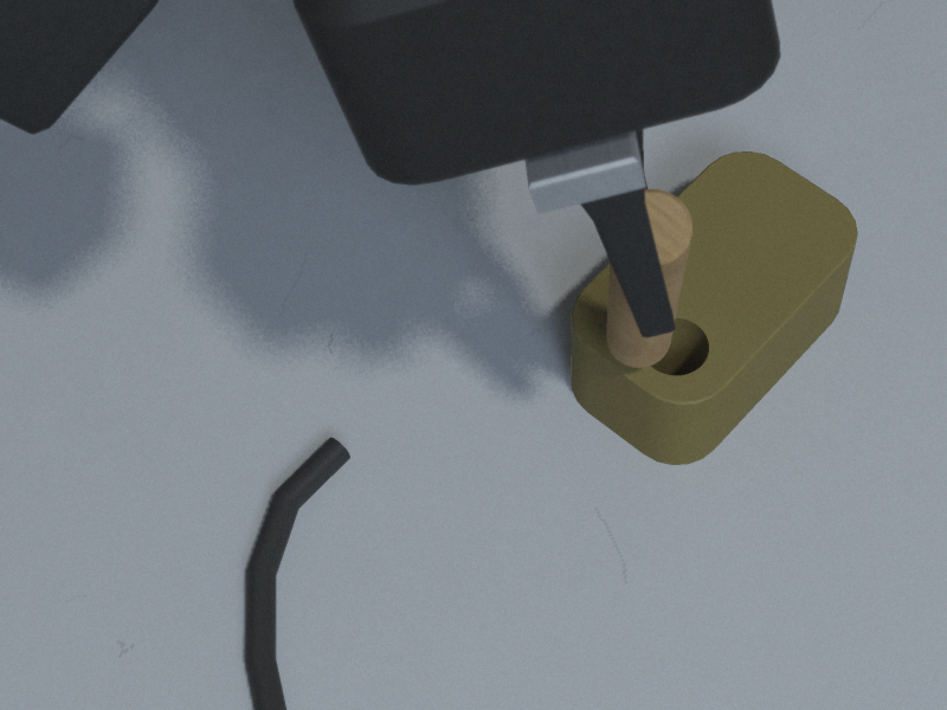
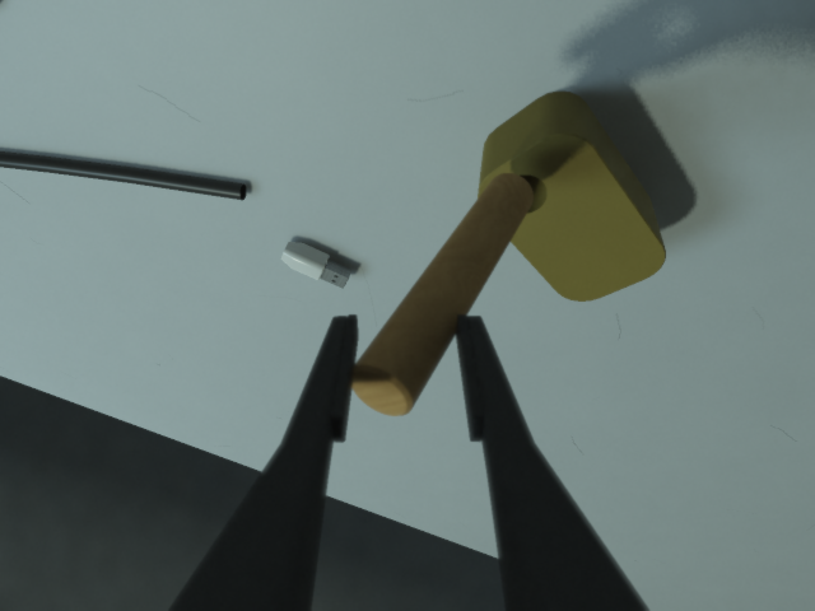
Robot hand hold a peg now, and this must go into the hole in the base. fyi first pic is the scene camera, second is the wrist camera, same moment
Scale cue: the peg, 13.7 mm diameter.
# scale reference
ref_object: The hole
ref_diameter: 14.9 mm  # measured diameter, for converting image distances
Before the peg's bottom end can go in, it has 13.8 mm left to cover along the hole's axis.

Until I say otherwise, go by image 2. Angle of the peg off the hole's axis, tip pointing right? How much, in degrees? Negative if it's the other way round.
16.8

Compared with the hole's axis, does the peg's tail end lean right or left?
Left

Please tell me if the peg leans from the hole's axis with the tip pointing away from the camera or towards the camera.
Away

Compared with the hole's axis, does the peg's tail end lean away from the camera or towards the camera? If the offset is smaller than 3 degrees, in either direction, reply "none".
Towards

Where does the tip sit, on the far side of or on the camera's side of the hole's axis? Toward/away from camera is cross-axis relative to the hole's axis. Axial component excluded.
Camera's side

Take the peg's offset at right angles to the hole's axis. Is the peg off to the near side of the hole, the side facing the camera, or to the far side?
near

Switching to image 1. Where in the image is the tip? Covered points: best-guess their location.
(638, 337)

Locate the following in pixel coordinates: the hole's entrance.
(675, 346)

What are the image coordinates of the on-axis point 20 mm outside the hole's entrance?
(680, 297)

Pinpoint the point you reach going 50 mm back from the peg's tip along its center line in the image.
(646, 272)

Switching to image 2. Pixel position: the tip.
(510, 193)

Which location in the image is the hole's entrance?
(523, 195)

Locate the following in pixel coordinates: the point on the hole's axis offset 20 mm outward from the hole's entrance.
(523, 233)

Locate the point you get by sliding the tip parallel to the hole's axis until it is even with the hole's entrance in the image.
(511, 168)

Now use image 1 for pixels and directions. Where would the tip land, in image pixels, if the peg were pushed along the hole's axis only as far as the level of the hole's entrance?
(636, 369)
